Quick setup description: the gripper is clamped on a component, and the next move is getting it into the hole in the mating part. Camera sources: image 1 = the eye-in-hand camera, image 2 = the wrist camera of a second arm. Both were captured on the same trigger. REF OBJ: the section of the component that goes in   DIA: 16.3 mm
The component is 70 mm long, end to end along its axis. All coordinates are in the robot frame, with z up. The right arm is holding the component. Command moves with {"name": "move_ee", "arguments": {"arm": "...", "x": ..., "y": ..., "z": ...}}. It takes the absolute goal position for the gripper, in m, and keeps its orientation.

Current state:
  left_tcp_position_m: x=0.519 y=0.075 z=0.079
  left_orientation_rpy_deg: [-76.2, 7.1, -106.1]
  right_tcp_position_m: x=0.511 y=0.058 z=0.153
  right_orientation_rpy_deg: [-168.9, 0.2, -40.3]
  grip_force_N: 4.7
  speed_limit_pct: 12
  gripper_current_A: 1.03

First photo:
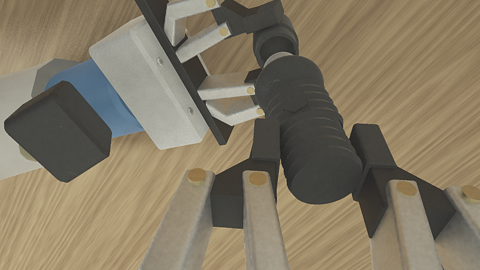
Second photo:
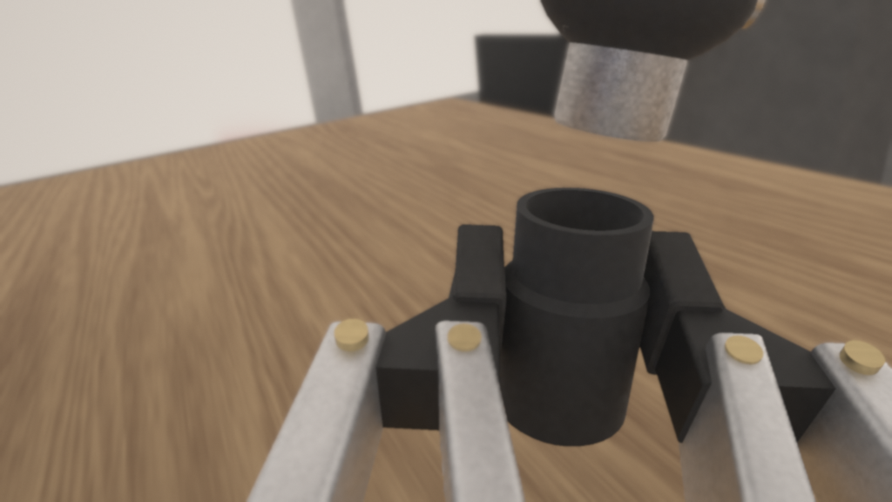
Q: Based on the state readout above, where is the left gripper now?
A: x=0.519 y=0.075 z=0.079
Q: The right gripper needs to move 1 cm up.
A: {"name": "move_ee", "arguments": {"arm": "right", "x": 0.511, "y": 0.058, "z": 0.163}}
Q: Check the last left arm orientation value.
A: [-76.2, 7.1, -106.1]
